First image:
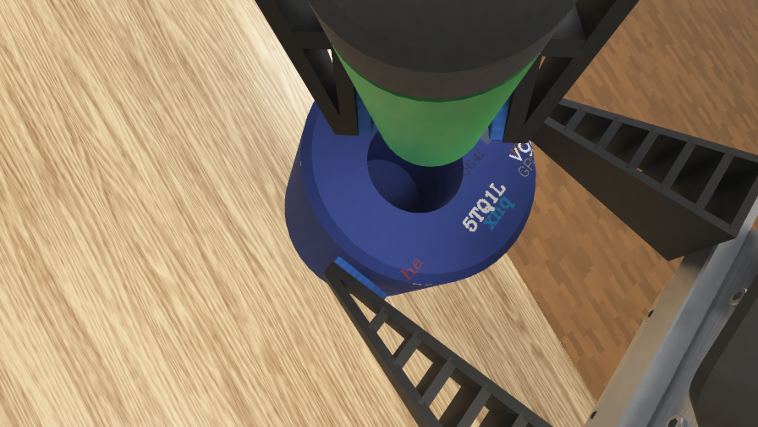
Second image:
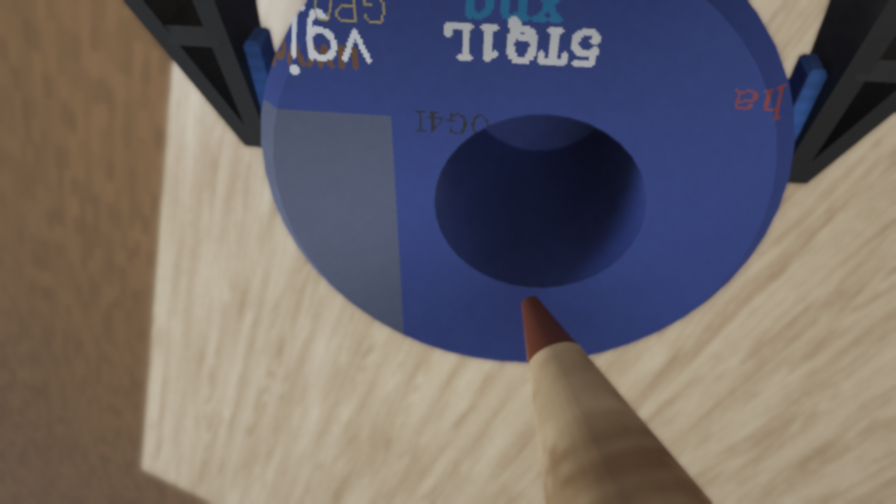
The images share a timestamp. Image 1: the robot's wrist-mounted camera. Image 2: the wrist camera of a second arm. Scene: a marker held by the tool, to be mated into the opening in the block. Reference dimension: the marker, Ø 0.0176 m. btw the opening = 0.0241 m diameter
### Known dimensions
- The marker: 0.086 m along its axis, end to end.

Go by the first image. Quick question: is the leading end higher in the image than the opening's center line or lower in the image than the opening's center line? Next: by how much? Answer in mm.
2 mm higher
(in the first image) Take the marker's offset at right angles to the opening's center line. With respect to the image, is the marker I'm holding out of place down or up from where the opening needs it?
up
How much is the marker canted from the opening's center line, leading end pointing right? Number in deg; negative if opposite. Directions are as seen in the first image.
18
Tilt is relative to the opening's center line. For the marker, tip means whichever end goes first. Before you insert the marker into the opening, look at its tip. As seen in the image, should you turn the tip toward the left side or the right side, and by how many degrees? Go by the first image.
The left side, 18 degrees
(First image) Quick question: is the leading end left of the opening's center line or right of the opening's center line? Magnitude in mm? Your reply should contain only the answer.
1 mm left
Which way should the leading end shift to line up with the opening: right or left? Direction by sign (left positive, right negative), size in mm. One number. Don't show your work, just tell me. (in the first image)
-1
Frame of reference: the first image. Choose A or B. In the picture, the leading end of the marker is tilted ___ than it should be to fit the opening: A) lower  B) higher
B
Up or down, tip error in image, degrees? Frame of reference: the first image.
Up 12°
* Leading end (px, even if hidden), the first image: (429, 137)
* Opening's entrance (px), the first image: (416, 163)
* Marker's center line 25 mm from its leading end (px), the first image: (431, 115)
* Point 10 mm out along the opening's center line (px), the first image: (430, 150)
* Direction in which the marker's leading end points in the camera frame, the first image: [0.09, 0.00, 1.00]
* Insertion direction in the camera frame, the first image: [-0.24, 0.21, 0.95]
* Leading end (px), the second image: (529, 301)
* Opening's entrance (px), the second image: (537, 210)
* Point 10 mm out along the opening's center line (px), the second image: (536, 265)
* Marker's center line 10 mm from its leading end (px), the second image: (566, 385)
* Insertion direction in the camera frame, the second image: [0.12, -0.62, 0.77]
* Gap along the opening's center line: 13 mm
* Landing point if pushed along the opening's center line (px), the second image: (532, 223)
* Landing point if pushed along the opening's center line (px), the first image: (411, 156)
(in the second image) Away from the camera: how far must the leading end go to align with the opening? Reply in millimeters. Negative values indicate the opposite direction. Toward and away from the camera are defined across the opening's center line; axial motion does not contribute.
-2
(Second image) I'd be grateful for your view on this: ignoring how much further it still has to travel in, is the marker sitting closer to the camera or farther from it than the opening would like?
farther
